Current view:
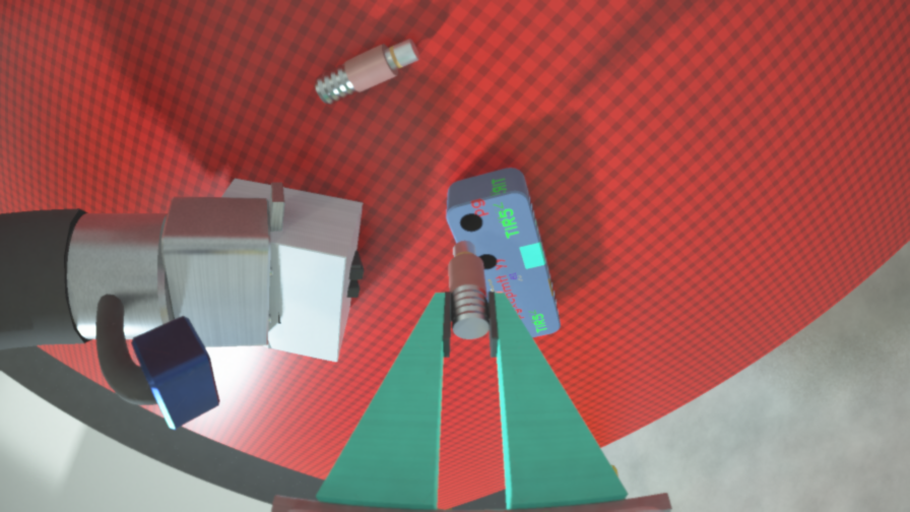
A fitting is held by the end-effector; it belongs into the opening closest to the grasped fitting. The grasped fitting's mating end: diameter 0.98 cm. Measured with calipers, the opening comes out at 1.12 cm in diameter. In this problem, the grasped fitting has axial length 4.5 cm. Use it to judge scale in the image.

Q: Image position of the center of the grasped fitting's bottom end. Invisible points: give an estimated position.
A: (464, 248)
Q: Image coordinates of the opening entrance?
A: (471, 222)
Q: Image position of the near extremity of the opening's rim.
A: (471, 213)
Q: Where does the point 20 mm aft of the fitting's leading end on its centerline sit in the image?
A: (467, 280)
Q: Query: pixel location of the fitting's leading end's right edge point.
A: (474, 247)
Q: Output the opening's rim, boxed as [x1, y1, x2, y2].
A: [459, 213, 483, 231]
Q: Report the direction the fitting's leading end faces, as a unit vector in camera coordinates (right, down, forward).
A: [-0.06, -0.69, 0.72]
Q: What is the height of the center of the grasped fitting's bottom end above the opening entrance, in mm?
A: 17.8
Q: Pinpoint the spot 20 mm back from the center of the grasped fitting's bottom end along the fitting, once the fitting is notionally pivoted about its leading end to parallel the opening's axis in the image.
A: (464, 279)
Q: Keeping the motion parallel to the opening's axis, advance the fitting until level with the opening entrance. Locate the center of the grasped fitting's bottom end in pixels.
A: (464, 223)
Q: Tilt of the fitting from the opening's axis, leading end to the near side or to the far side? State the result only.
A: near side
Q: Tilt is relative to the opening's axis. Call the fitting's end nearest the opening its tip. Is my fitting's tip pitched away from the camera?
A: No.
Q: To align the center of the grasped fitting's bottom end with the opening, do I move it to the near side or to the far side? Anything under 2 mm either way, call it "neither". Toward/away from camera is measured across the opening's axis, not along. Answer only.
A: neither
